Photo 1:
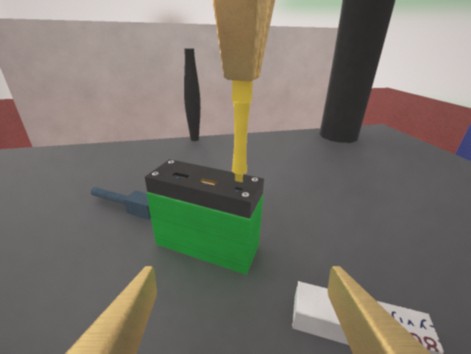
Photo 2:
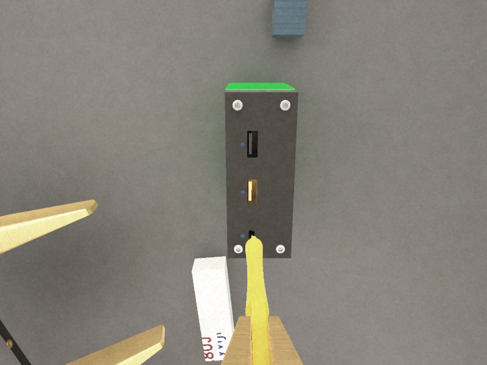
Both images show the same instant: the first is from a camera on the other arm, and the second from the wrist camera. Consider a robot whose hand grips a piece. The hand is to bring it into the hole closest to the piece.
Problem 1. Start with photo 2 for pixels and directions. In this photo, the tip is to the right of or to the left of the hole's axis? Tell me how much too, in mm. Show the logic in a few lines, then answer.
Tip at [253, 240], hole at [251, 235]
Gap along the axis ≈ 5.6 mm
Pushed straight in, it lands at [253, 234]
Its miss has a component of 1.6 px to the right
Scale that way ≈ 2.05 px/mm
Offset = 1.6 / 2.05 = 0.8 mm
=> 0.8 mm right

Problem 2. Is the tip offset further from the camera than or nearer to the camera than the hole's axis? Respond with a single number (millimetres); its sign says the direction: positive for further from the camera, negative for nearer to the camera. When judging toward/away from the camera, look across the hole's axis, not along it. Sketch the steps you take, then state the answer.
Photo 2: tip at [253, 240], hole at [251, 235]
Photo 1: tip at [239, 180], hole at [238, 188]
Let g be the gap along the axis, d the offset away from photo 2's camera, and s the offset to the right in photo 2
s ≈ 0.8 mm
In photo 2 it looks 2.2 mm out along the axis: 0.45 g + 0.89 d = 2.2
In photo 1 it looks 5.1 mm out along the axis: 0.84 g - 0.15 d + 0.52 s = 5.1
Solving: g = 5.5 mm, d = -0.3 mm
=> -0.3

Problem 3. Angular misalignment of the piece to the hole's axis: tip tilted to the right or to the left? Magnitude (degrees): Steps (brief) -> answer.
Tip at [253, 240]
50 mm back along its center line: [257, 308]
If it were straight, that would be at [257, 308]
The difference has a component of 0.0 px to the left
At about 2.92 px/mm, that's 0.0 / 2.92 = 0.0 mm
Its rear end leans asin(0.0 / 50) = 0° that way
=> 0°
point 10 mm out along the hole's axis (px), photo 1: [239, 175]
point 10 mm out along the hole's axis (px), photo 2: [252, 245]
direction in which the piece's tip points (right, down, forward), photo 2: [0.00, -0.31, 0.95]
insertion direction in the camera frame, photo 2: [0.00, -0.31, 0.95]
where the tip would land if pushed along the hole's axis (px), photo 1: [238, 187]
